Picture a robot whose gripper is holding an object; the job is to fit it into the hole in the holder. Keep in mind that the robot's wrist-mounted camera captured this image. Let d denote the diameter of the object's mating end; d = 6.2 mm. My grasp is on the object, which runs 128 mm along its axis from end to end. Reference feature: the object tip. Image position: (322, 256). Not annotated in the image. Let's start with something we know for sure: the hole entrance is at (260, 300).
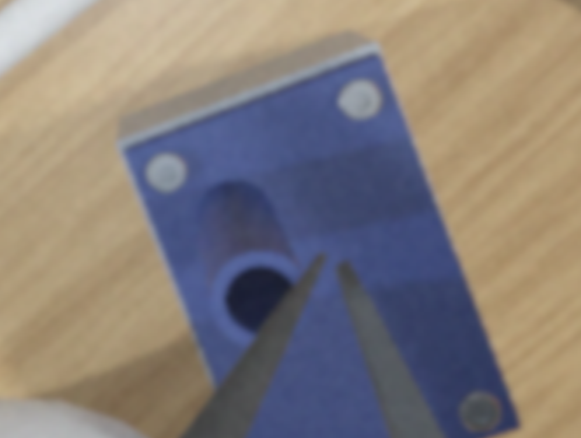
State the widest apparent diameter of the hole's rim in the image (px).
73

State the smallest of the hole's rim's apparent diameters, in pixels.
69

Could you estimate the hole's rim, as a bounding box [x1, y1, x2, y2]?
[224, 265, 297, 335]

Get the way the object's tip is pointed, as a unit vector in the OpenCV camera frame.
[0.46, -0.35, 0.82]

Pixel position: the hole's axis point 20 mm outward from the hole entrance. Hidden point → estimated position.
(274, 343)

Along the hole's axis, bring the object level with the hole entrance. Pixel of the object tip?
(312, 238)

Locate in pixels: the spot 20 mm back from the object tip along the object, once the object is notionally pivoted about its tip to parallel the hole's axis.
(344, 297)

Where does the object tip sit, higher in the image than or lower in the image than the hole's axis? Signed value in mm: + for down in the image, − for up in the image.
-8.2

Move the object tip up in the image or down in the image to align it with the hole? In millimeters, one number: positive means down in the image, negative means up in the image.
8.2

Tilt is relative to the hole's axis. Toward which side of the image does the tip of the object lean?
Right

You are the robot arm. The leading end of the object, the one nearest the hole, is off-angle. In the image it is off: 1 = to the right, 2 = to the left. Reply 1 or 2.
1

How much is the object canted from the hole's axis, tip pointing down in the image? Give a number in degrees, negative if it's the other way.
-13
